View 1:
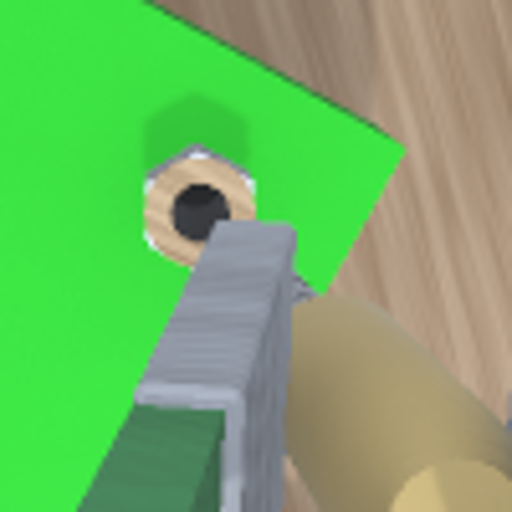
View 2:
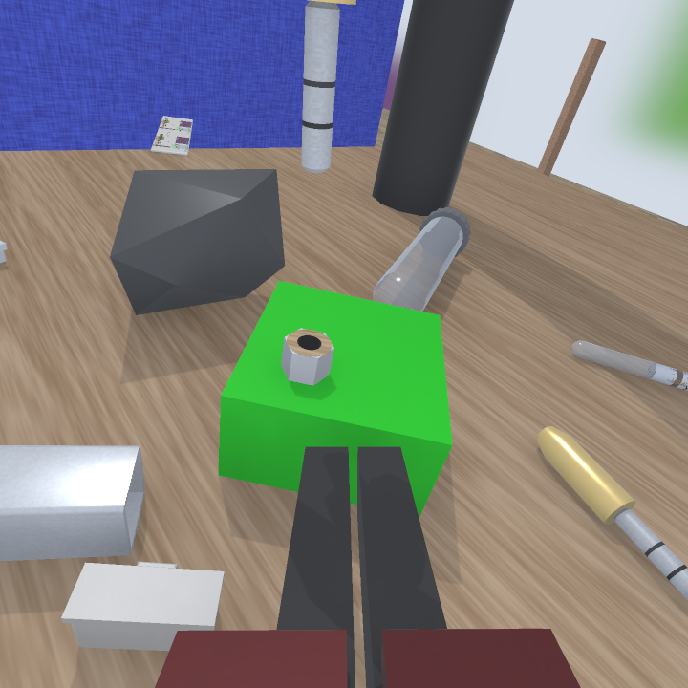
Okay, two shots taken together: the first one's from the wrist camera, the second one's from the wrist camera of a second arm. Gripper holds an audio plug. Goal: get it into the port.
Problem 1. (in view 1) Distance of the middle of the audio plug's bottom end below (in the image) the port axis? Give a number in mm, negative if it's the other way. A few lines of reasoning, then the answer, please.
Leading end at x=269, y=293, port at x=200, y=213
Gap along the axis ≈ 47.8 mm
Pushed straight in, it lands at x=243, y=217
Its miss has a component of 5.0 px toward the bottom of the picture
Scale that way ≈ 8.52 px/mm
Offset = 5.0 / 8.52 = 0.6 mm
Final answer: 0.6
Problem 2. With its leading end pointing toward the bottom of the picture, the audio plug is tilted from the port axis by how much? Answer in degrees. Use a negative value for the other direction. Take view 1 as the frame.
-1
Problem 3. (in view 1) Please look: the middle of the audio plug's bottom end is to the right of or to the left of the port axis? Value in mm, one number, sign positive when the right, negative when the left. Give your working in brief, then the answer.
Leading end at x=269, y=293, port at x=200, y=213
Gap along the axis ≈ 47.8 mm
Pushed straight in, it lands at x=243, y=217
Its miss has a component of 43.6 px to the right
Scale that way ≈ 8.58 px/mm
Offset = 43.6 / 8.58 = 5.1 mm
Final answer: 5.1
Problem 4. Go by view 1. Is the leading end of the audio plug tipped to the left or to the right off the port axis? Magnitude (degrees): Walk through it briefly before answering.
Leading end at x=269, y=293
50 mm back along its center line: x=394, y=449
If it were straight, that would be at x=319, y=440
The difference has a component of 75.4 px to the right
At about 15.78 px/mm, that's 75.4 / 15.78 = 4.8 mm
Its back end leans asin(4.8 / 50) = 6° that way, so its leading end points to the left
Final answer: 6° left
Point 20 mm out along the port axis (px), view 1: x=204, y=239
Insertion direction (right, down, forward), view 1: [-0.07, -0.22, 0.97]
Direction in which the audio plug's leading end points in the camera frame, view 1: [-0.16, -0.23, 0.96]
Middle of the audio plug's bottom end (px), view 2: x=315, y=169
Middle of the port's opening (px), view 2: x=309, y=342
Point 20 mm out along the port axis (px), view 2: x=319, y=280
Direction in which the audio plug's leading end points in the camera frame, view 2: [-0.08, 0.80, 0.60]
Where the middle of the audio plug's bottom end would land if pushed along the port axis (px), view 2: x=291, y=343
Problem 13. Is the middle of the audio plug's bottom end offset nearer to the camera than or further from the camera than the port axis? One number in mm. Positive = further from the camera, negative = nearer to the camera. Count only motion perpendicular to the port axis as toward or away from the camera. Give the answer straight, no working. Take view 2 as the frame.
-1.4
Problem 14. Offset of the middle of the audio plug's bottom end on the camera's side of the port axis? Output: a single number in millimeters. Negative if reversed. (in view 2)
1.4
